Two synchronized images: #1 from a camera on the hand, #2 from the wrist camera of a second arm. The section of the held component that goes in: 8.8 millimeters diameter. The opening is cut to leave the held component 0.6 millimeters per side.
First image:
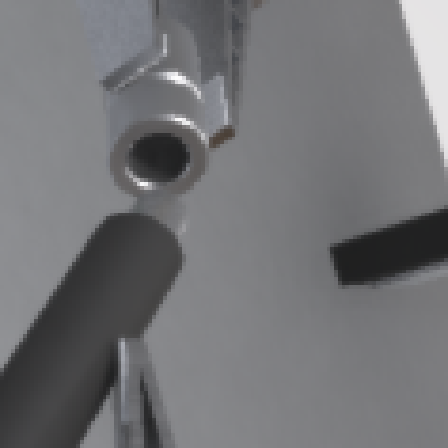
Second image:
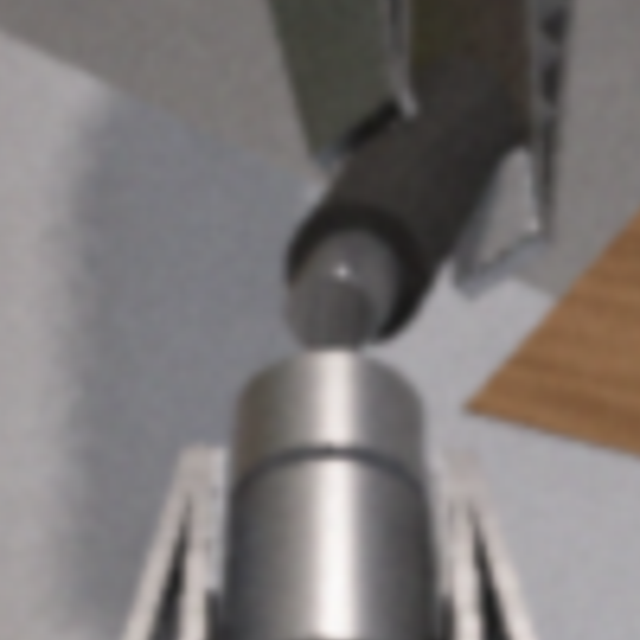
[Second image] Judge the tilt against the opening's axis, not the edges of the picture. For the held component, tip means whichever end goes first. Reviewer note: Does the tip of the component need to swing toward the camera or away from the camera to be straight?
The tip needs to swing 19° away from the camera.
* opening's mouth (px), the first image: [158, 160]
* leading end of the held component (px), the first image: [162, 211]
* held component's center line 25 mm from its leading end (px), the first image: [97, 315]
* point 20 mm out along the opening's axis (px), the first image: [164, 240]
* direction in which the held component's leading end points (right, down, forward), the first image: [0.45, -0.69, 0.57]
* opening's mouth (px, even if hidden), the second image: [328, 418]
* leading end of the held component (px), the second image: [329, 315]
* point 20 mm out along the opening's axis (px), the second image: [329, 264]
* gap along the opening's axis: 13.0 mm
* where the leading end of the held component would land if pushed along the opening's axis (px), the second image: [328, 418]
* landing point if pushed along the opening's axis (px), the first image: [158, 160]
